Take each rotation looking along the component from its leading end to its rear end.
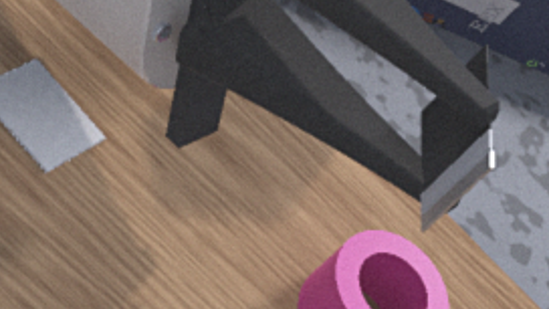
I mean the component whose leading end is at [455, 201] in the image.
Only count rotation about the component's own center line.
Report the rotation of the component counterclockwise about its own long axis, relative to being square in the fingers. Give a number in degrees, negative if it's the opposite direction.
-17
